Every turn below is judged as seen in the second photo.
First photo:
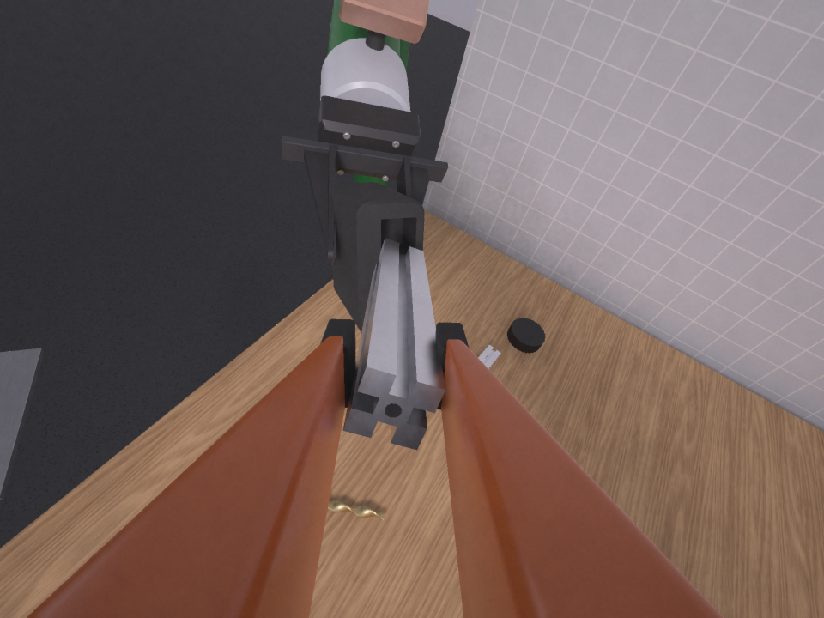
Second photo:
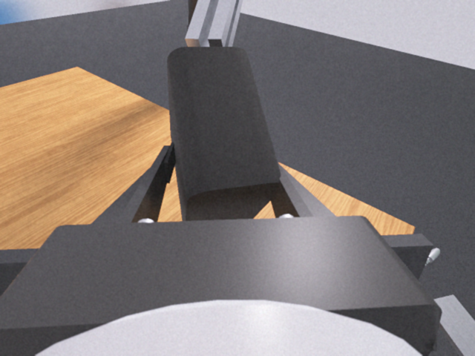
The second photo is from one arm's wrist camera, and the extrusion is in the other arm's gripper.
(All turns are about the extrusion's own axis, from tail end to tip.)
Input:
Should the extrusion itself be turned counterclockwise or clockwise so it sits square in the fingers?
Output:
clockwise
